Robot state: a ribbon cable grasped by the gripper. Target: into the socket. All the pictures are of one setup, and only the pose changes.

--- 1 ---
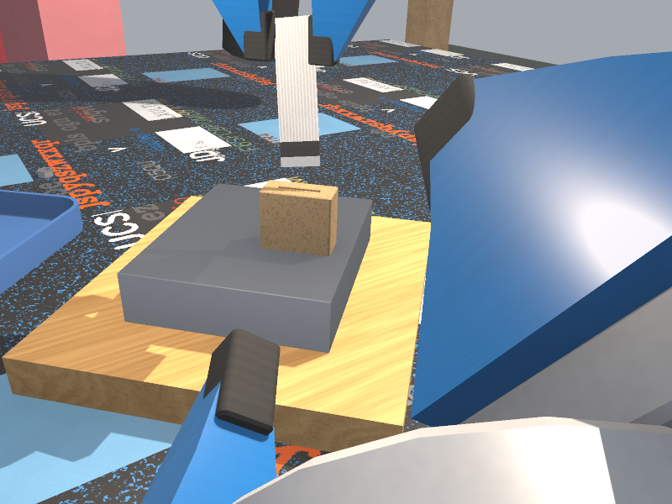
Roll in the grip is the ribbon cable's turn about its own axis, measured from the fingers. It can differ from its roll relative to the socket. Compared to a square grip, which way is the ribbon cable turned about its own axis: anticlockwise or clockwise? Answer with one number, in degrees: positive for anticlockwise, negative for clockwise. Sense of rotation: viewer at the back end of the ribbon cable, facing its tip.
+5

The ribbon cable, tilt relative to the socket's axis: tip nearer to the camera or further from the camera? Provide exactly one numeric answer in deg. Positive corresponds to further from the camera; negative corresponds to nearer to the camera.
-17

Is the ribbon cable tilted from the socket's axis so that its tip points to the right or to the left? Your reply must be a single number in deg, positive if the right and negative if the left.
+3

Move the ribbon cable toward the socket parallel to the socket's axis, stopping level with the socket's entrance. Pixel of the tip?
(300, 187)

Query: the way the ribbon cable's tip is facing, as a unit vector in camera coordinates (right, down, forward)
[0.04, 0.98, 0.18]

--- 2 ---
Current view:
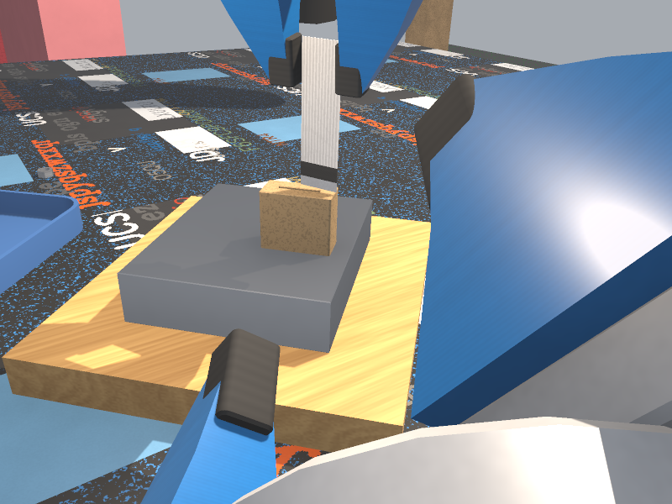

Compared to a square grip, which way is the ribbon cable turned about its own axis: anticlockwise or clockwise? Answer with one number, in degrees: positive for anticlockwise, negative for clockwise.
-4

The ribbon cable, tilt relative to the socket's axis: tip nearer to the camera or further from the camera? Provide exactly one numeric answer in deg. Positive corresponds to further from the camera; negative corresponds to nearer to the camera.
+3

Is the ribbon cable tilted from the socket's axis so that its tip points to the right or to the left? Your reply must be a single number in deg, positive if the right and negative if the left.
0

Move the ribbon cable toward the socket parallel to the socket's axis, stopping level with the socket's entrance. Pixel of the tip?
(318, 191)

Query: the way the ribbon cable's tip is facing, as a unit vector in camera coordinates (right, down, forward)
[-0.04, 0.87, 0.50]

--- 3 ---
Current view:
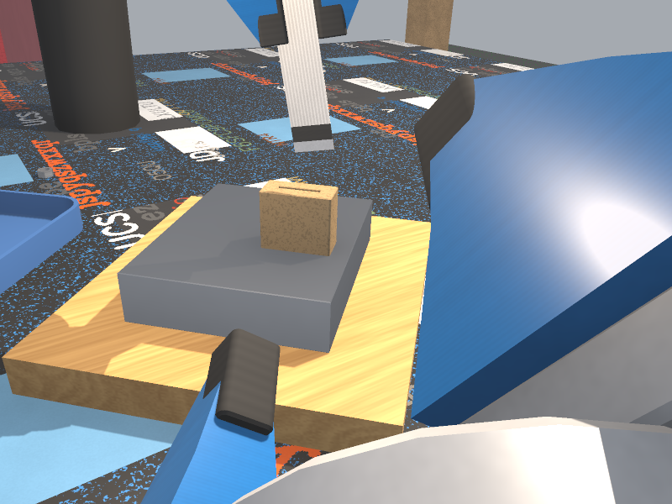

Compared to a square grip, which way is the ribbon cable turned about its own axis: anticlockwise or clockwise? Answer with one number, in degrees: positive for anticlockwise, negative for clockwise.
-23

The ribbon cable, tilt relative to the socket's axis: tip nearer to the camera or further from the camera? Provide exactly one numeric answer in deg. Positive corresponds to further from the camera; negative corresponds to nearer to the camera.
-6

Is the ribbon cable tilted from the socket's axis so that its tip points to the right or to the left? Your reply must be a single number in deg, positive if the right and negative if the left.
+9

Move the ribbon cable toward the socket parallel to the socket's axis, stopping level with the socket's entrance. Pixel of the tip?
(313, 189)

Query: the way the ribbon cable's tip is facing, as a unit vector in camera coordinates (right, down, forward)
[0.14, 0.92, 0.37]

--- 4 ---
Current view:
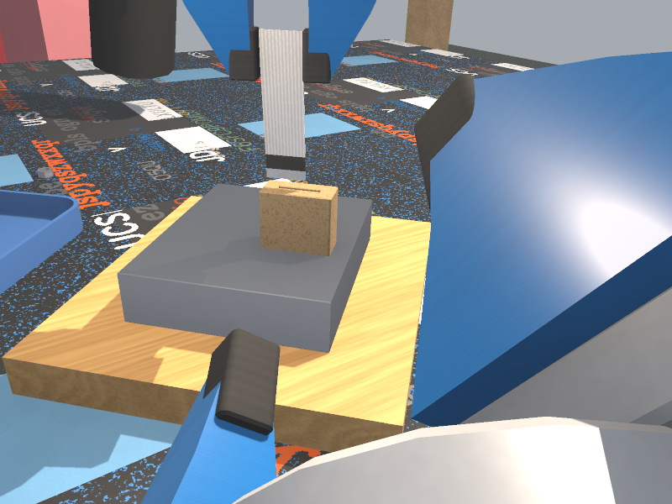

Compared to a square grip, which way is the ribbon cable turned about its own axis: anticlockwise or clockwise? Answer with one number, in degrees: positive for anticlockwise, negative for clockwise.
-10

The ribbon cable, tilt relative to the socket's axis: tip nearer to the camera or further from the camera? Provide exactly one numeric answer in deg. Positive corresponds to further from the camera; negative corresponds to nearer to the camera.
+5

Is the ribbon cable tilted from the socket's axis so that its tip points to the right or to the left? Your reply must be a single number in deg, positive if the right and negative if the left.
+2

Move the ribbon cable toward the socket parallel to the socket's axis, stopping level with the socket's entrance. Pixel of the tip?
(286, 188)

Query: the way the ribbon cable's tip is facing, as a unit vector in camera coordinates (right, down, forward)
[-0.01, 0.84, 0.54]

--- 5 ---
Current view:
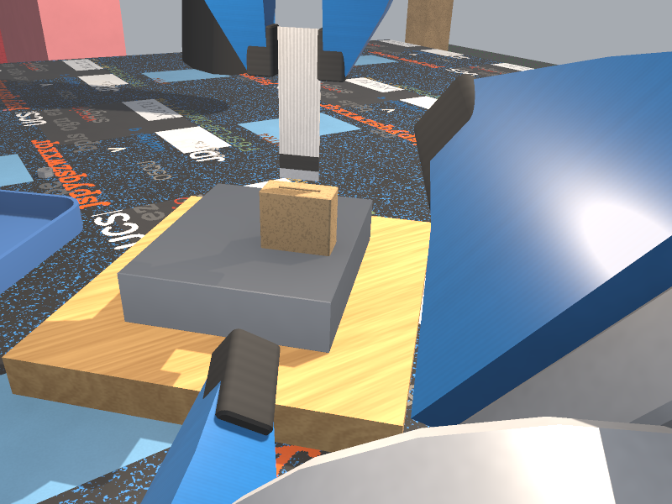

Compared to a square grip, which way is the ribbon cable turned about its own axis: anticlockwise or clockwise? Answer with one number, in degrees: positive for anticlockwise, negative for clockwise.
0

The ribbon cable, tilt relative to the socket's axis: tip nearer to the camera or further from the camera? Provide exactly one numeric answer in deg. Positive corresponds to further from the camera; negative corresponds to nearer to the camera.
0

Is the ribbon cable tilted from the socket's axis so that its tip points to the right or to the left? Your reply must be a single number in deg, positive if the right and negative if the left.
0

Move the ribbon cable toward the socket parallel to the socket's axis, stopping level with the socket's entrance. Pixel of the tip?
(299, 188)

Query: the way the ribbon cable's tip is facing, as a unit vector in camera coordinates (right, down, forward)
[-0.03, 0.89, 0.46]

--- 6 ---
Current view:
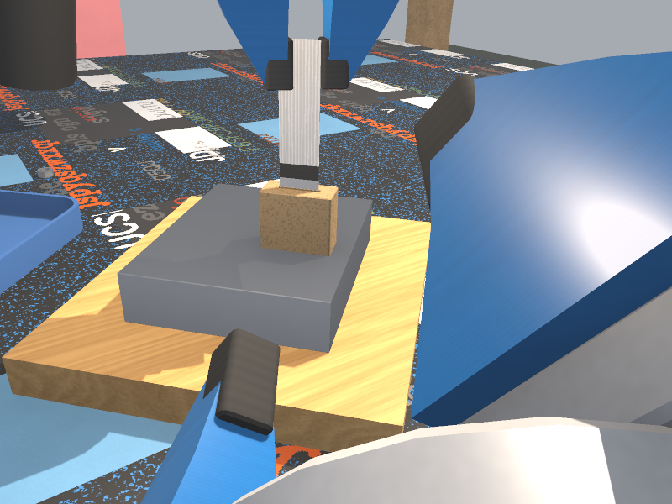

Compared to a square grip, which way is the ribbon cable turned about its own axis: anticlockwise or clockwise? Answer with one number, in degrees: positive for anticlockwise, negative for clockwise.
-25

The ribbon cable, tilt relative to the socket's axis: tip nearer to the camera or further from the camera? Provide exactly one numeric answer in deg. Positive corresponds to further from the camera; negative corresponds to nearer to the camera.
0

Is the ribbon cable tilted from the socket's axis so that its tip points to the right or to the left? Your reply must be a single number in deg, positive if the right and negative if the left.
0

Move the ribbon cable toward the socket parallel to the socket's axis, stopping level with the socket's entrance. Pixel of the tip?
(299, 188)

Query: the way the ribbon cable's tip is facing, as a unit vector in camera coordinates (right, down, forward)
[-0.03, 0.89, 0.46]

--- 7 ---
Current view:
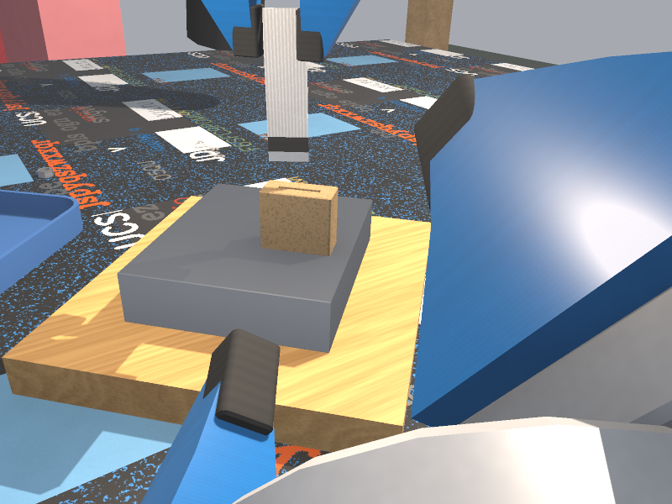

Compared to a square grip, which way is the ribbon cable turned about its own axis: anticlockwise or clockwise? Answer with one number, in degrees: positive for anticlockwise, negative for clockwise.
+11

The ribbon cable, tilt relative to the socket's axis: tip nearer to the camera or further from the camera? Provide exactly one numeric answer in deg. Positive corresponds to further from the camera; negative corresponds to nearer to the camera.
0

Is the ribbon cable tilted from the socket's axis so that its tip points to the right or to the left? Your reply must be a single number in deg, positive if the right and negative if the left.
+1

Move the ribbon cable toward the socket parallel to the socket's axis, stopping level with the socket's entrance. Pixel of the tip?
(289, 185)

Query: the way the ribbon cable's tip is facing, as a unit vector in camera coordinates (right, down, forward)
[-0.01, 0.89, 0.46]

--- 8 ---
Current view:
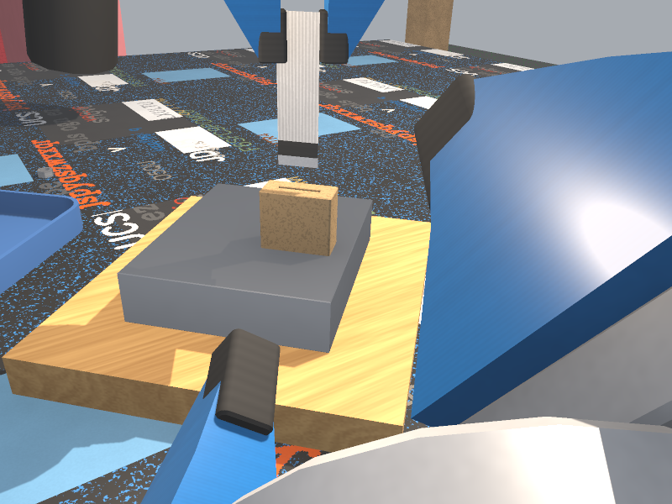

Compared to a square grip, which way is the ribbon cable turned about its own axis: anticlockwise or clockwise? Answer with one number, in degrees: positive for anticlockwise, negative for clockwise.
-20

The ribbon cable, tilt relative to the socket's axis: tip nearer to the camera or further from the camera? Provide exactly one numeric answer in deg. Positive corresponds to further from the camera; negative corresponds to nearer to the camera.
0

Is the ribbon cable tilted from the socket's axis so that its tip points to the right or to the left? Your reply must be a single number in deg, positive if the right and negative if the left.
0

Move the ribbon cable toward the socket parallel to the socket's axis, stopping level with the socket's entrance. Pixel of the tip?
(297, 188)

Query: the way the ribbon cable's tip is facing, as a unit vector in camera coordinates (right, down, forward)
[-0.03, 0.89, 0.46]
